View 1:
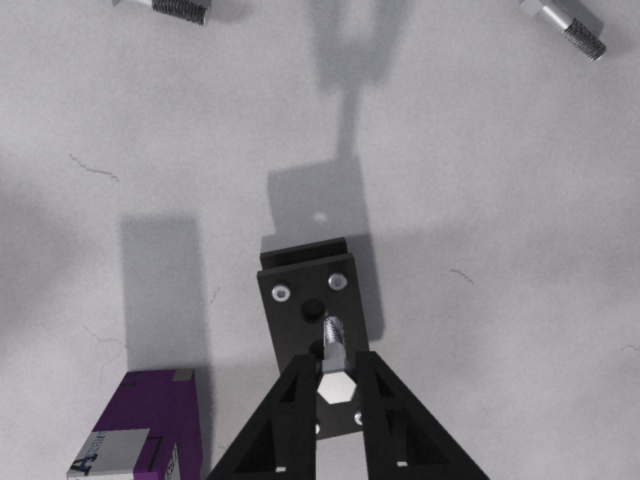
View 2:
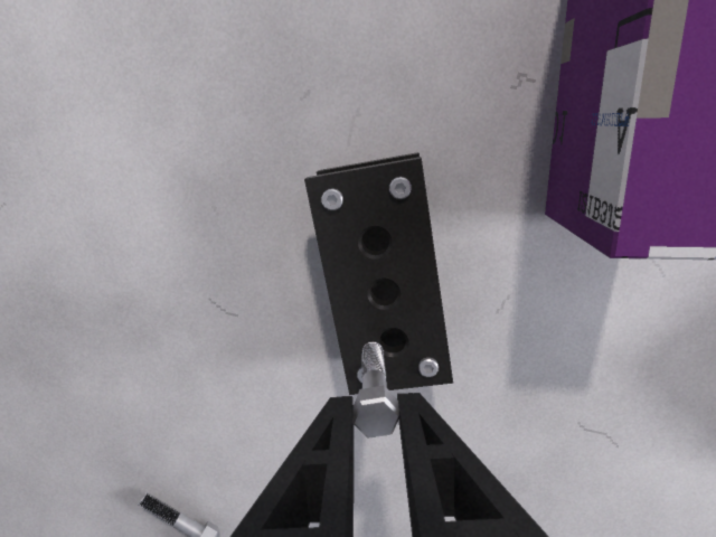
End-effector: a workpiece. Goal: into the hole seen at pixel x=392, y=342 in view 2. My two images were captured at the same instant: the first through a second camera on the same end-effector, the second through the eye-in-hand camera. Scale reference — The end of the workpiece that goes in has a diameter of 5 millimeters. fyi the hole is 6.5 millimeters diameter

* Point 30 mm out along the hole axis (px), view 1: (324, 374)
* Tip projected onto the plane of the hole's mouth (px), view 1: (330, 312)
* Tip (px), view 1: (333, 324)
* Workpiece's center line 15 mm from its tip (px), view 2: (374, 384)

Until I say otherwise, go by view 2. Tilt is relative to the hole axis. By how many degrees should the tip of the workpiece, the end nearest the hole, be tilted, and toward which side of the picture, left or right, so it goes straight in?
5° to the right
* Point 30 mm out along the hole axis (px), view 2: (389, 413)
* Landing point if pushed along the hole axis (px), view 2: (374, 338)
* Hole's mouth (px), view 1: (314, 310)
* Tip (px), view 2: (372, 351)

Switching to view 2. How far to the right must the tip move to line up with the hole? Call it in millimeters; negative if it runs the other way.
4.5
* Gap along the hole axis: 6.6 mm

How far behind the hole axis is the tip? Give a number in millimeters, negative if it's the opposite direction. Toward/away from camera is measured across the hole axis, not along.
-0.5

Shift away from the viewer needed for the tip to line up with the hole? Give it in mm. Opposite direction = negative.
0.5
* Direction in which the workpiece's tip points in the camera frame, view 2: [0.00, -0.29, 0.96]
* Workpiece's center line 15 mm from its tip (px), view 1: (335, 355)

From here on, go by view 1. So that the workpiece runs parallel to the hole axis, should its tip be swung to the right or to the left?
Left

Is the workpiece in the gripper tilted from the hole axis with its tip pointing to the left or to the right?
Right
